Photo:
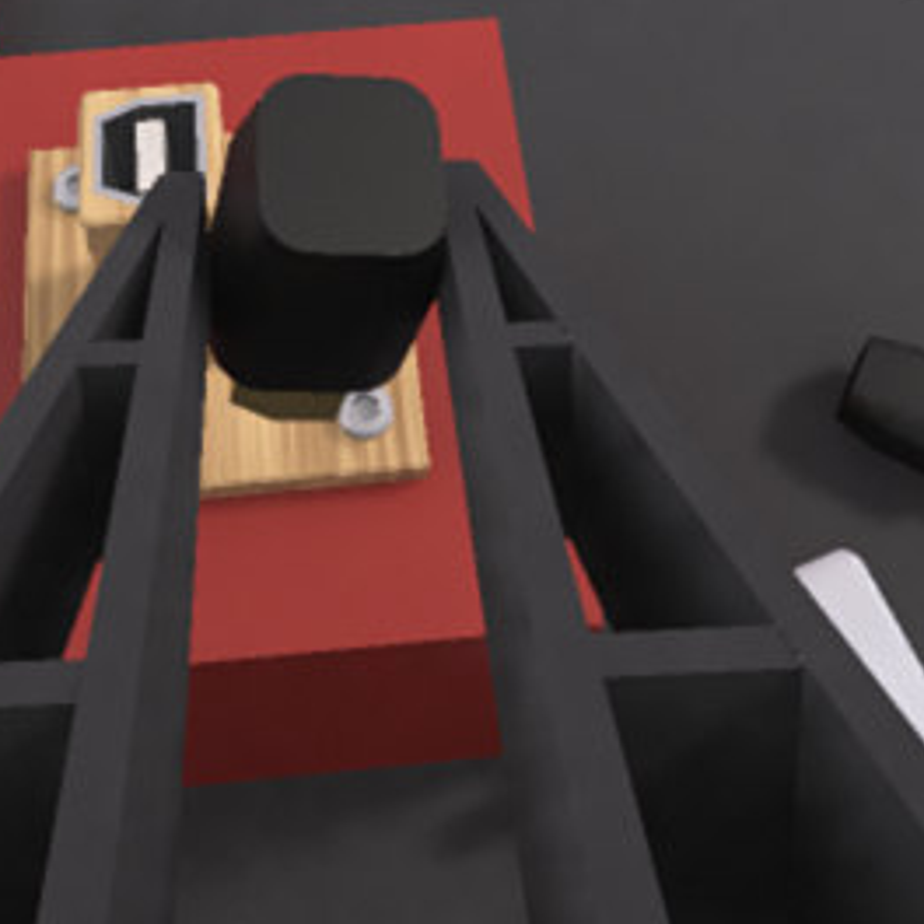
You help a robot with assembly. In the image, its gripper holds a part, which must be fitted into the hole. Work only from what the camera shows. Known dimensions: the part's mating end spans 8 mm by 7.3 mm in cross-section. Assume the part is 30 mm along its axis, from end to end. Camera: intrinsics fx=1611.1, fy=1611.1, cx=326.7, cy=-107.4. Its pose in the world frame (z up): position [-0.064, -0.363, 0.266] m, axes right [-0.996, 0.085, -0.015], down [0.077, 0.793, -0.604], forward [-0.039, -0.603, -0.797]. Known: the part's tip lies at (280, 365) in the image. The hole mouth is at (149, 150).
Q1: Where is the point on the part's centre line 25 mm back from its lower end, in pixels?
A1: (337, 199)
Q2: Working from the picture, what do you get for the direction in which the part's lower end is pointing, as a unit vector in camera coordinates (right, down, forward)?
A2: [-0.15, 0.61, 0.78]
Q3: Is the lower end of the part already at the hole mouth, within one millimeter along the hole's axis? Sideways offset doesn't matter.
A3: No
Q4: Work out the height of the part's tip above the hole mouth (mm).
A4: 12 mm
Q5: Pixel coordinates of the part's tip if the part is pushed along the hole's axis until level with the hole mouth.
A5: (286, 422)
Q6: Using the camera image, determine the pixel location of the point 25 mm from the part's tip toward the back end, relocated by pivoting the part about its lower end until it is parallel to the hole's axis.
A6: (263, 202)
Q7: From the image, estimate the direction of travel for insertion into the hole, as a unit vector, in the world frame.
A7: [0.00, 0.00, -1.00]
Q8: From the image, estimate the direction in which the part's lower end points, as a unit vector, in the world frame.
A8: [0.17, 0.00, -0.99]
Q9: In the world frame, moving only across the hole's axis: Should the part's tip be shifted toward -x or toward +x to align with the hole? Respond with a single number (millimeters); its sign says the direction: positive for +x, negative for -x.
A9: 10
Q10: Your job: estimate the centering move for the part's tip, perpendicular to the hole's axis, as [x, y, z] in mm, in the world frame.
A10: [9.8, -23.9, 0.0]
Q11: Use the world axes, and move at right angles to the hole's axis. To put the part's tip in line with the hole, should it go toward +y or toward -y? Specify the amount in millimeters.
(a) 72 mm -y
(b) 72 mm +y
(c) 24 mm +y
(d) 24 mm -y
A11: d
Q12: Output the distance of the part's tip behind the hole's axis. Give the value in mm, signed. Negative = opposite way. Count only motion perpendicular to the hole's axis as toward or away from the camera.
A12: -25
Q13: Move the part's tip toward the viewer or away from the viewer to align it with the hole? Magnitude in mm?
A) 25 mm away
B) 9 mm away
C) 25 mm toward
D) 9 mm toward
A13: A
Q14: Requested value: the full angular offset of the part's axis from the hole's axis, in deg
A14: 10°
